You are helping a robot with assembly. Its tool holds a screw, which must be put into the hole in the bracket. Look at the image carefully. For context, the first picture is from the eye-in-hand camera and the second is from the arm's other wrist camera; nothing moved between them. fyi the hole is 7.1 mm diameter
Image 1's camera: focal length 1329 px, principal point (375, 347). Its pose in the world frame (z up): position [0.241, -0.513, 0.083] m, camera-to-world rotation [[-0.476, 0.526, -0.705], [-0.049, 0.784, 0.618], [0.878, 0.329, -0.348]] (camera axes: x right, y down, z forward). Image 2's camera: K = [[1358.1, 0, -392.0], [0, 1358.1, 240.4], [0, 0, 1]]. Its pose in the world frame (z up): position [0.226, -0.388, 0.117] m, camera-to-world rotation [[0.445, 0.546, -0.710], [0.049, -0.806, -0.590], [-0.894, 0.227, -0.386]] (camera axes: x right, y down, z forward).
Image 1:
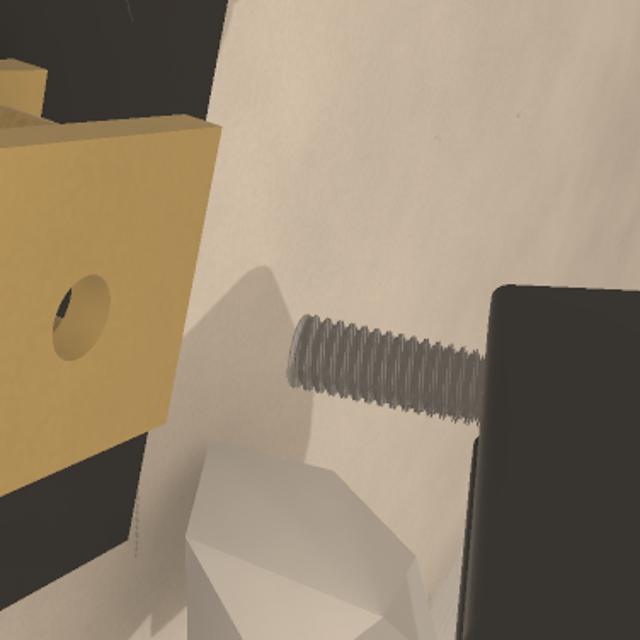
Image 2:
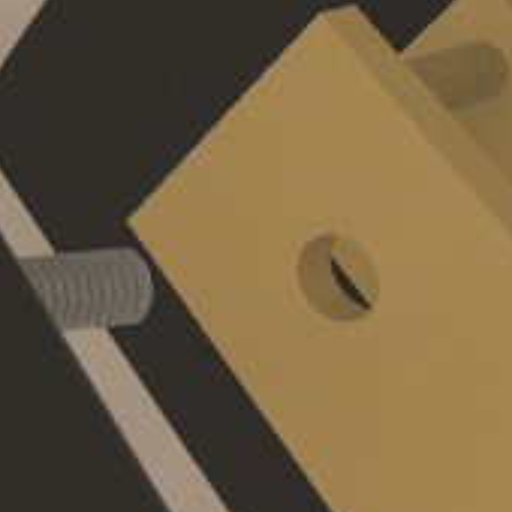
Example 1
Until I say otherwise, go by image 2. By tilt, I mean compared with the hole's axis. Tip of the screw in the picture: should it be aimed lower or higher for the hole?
higher
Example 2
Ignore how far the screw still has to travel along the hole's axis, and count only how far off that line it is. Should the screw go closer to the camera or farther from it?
Closer
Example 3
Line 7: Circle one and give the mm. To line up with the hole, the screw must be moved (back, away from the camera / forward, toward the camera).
Forward, toward the camera, 3.5 mm
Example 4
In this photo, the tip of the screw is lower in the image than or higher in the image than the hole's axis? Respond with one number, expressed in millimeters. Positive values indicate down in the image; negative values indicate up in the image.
-4.4
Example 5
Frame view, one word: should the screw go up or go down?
down
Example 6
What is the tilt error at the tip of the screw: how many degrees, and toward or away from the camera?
8° toward the camera
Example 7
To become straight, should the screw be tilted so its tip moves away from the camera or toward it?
It should be tilted so its tip moves away from the camera.
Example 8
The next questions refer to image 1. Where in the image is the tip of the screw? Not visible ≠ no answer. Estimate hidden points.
(297, 350)
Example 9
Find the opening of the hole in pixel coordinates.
(82, 318)
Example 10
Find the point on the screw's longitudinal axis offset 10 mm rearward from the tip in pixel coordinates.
(424, 377)
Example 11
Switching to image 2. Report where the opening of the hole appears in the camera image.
(337, 278)
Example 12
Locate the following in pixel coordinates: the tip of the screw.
(130, 286)
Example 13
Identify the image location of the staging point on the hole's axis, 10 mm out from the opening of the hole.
(245, 309)
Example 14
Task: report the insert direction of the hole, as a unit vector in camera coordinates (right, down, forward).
[0.89, -0.23, 0.39]
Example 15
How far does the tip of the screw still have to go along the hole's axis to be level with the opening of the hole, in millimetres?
16.2 mm
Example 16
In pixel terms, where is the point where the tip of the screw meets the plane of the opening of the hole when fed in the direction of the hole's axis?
(280, 237)
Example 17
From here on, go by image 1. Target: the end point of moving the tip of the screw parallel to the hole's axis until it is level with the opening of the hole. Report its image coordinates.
(125, 284)
